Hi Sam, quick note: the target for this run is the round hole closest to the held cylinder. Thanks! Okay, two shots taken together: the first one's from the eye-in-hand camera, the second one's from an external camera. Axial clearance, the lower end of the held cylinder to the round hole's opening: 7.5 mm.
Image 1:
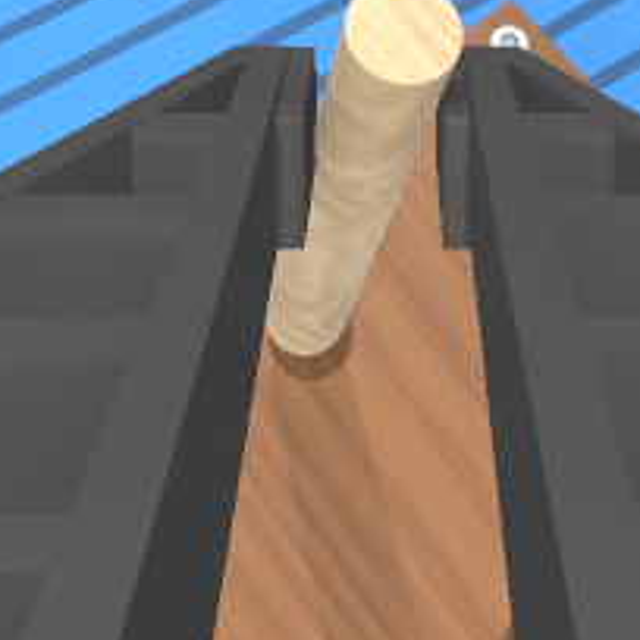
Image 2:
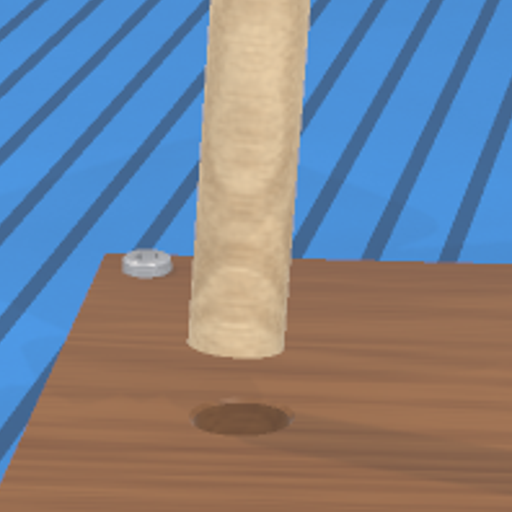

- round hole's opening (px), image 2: [241, 416]

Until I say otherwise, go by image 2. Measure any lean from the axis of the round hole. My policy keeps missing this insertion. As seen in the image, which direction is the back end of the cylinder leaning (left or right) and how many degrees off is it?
Right, 4 degrees

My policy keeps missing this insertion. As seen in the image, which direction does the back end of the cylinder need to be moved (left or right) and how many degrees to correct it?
Left, 4 degrees
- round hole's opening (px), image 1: [311, 335]

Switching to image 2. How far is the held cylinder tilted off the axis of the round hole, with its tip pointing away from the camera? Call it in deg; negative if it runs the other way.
-5

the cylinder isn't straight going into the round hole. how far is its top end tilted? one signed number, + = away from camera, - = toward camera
+5°
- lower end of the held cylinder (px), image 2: [235, 345]
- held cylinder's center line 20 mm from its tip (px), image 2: [250, 138]
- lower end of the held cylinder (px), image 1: [305, 314]
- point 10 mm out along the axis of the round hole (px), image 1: [311, 307]
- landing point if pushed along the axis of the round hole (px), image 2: [236, 418]

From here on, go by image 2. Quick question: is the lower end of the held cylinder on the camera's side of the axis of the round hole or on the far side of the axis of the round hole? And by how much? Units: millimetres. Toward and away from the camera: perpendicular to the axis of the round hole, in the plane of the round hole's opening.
0.5 mm to the camera's side
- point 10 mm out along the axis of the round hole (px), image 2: [241, 318]
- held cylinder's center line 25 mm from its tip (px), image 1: [333, 233]
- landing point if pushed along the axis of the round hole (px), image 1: [305, 334]
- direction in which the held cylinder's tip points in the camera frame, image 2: [-0.08, 0.95, 0.31]
